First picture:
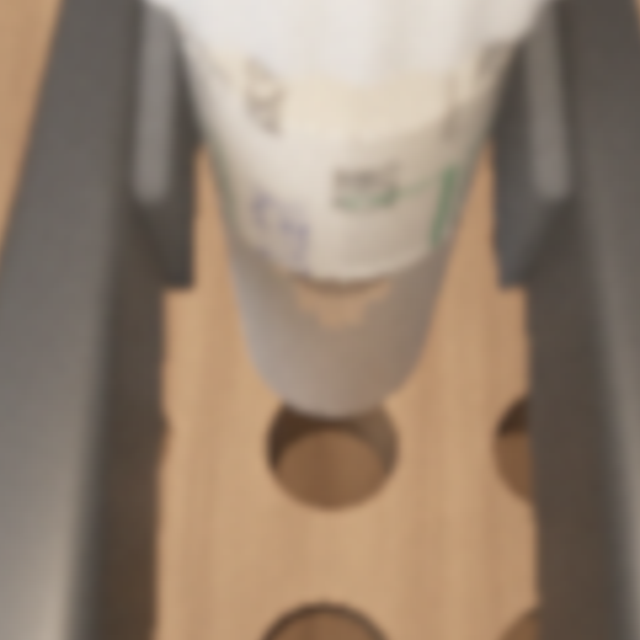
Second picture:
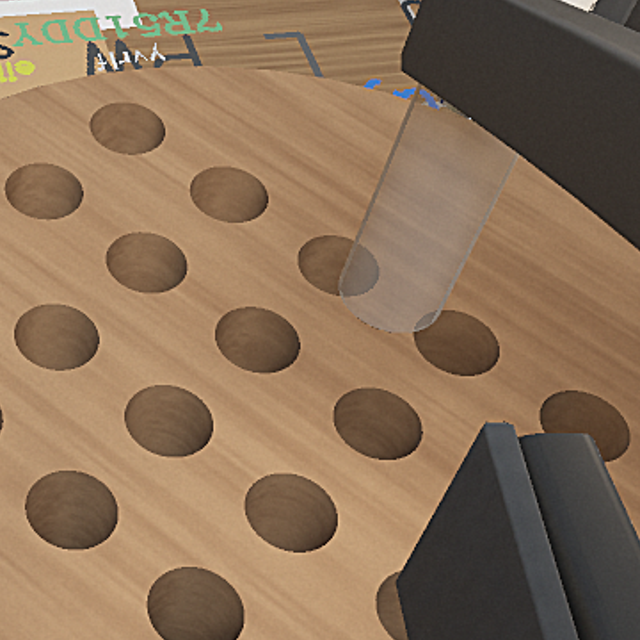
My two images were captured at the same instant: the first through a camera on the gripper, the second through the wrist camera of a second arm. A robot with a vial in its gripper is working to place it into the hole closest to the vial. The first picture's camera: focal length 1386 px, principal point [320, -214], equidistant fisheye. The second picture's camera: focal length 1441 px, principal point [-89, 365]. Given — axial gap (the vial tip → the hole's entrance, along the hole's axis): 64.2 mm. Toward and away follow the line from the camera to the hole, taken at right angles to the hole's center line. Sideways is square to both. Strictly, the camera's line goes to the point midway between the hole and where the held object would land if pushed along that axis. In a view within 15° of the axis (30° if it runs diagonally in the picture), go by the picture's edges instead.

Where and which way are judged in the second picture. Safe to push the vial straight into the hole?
Yes. It's lined up and straight, so guide it straight in.
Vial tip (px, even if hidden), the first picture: [335, 330]
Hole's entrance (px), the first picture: [331, 446]
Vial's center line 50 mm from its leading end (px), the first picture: [344, 113]
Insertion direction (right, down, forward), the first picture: [0.00, 0.60, 0.80]
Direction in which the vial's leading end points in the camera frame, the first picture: [0.00, 0.60, 0.80]
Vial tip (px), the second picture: [388, 297]
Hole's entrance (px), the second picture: [291, 511]
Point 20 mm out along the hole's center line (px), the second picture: [317, 453]
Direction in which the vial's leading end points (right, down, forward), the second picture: [-0.03, 0.61, 0.79]
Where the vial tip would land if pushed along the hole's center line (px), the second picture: [290, 512]
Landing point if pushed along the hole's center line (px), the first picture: [330, 446]
